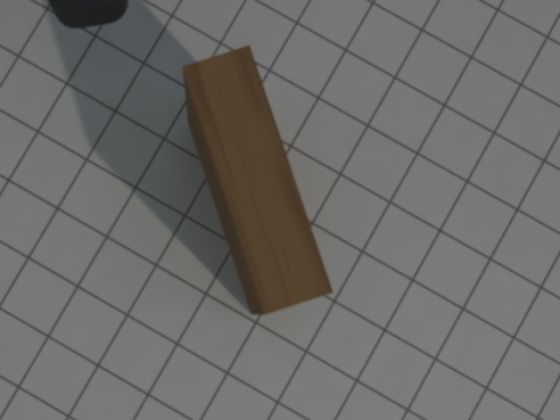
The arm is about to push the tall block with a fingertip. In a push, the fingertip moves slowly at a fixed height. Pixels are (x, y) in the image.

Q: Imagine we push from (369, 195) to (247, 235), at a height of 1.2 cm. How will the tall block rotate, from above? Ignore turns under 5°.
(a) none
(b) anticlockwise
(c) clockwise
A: c
